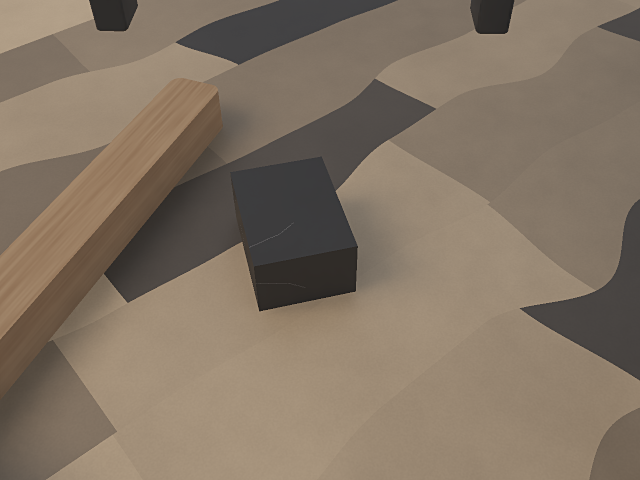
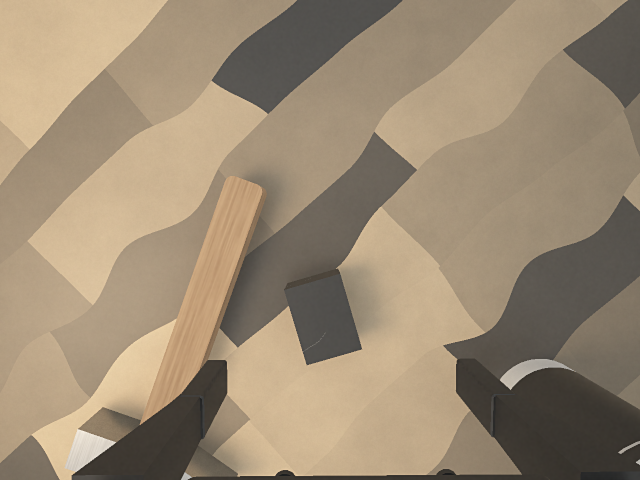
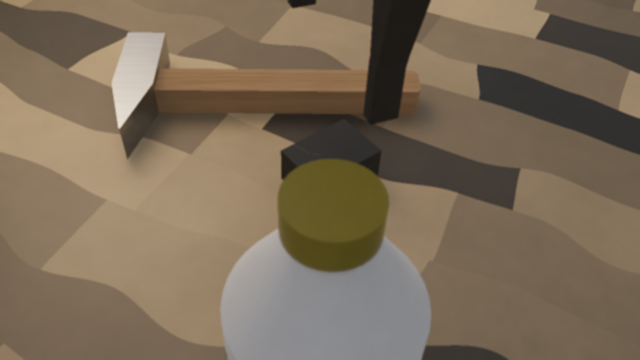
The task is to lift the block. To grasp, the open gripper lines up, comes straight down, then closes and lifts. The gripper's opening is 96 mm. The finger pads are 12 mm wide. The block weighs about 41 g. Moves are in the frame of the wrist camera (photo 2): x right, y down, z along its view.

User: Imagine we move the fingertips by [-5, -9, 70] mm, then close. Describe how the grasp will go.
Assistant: The fingers miss it, and close on air.

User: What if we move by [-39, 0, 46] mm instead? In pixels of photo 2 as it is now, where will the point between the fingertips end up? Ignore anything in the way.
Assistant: [266, 345]

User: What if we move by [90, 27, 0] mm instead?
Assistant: [555, 440]
